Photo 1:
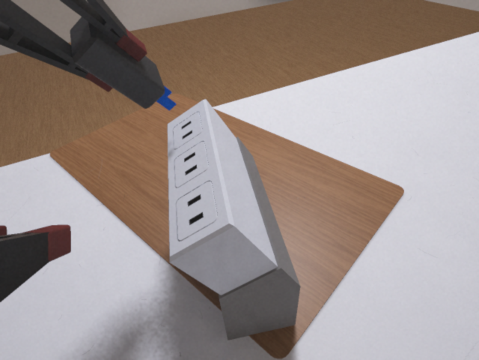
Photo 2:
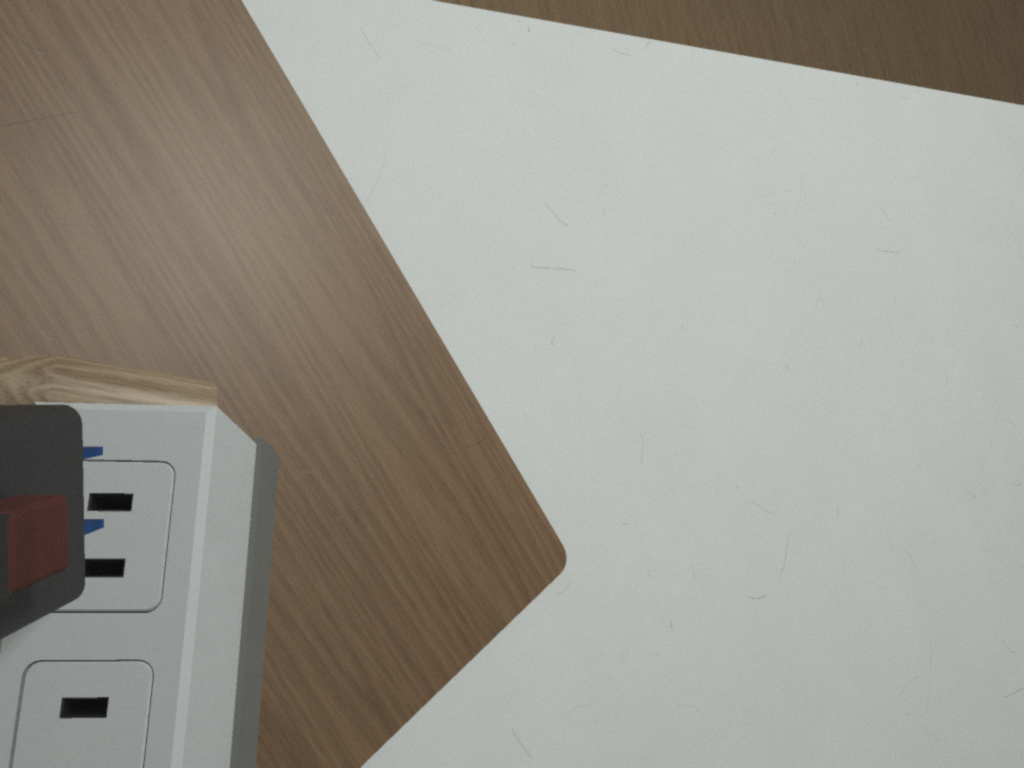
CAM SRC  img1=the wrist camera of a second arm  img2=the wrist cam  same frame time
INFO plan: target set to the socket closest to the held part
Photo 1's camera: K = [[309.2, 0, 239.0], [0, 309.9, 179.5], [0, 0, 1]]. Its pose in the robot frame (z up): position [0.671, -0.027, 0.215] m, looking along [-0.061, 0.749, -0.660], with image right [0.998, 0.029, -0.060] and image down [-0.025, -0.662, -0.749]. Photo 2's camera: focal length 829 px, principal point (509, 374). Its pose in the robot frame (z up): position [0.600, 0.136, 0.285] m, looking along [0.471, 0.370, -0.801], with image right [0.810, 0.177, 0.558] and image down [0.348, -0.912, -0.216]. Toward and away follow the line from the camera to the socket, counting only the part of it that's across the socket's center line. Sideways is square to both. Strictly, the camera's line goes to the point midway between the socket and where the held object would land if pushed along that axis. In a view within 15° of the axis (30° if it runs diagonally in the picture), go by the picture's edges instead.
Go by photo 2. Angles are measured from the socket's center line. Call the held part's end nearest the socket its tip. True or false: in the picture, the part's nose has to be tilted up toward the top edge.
False
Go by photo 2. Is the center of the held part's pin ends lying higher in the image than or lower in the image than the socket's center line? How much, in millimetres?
higher, 7.3 mm
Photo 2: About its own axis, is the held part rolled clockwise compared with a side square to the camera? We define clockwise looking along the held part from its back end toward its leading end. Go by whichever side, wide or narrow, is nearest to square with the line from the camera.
yes
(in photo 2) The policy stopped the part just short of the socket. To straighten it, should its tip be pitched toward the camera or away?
Its tip should be pitched away from the camera.
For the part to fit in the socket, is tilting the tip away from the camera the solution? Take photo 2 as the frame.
Yes
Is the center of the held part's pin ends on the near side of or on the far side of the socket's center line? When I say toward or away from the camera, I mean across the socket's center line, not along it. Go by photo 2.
near side
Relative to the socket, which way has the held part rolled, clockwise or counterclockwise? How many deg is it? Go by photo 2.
counterclockwise, 1°
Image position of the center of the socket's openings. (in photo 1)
(186, 129)
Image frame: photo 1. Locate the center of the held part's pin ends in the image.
(170, 101)
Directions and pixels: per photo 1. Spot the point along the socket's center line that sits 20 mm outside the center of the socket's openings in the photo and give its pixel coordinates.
(167, 108)
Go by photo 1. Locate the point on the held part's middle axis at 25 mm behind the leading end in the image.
(140, 79)
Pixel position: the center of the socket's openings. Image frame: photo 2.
(106, 534)
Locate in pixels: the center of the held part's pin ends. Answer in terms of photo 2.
(86, 486)
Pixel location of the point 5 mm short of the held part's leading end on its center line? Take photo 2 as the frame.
(71, 491)
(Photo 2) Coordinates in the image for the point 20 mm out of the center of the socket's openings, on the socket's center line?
(64, 526)
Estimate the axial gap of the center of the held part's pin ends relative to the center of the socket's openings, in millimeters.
20.0 mm
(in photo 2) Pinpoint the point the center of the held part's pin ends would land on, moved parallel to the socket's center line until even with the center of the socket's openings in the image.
(125, 499)
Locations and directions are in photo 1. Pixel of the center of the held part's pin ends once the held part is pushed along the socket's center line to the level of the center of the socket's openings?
(189, 122)
